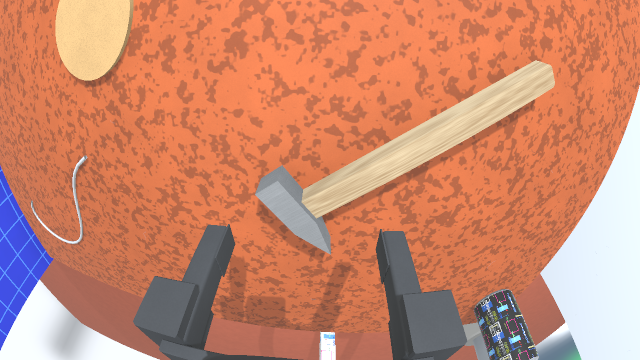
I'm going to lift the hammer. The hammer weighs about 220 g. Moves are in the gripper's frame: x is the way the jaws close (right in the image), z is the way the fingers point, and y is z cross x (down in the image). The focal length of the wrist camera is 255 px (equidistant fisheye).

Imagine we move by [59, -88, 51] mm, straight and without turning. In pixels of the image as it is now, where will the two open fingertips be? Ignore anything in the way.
[336, 63] and [466, 77]

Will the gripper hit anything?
Yes

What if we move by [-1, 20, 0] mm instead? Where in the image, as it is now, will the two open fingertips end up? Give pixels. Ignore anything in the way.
[238, 255] and [371, 260]

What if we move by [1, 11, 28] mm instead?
[248, 216] and [370, 220]

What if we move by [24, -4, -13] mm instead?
[267, 248] and [424, 249]

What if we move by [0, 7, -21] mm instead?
[225, 268] and [380, 275]

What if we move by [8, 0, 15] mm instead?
[250, 218] and [386, 222]

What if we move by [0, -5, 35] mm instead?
[245, 193] and [370, 197]

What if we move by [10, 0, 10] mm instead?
[252, 224] and [391, 227]
